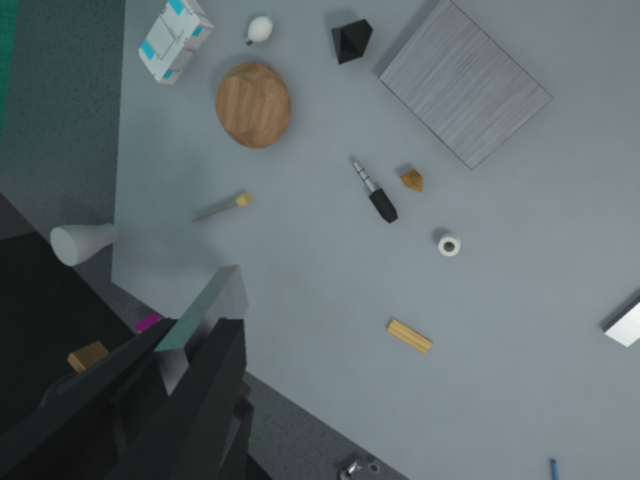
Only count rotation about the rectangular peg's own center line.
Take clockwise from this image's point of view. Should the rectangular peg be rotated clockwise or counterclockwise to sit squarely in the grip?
Clockwise
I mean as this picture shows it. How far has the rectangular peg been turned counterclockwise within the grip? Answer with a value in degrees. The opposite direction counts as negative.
9
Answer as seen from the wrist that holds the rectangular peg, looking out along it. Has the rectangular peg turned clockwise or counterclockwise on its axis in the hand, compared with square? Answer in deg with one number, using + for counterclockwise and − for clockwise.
9
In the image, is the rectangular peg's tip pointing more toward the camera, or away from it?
Away
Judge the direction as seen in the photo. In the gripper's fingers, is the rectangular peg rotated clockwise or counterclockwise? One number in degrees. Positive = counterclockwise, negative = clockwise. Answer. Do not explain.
9
